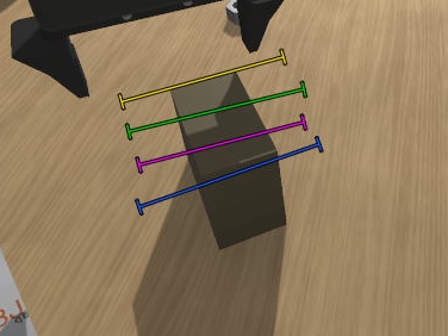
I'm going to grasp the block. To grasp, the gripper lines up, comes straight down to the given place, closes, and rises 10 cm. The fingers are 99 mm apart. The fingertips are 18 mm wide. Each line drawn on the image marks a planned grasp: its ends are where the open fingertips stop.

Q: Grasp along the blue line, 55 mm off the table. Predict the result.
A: It's held firmly, and lifts cleanly.
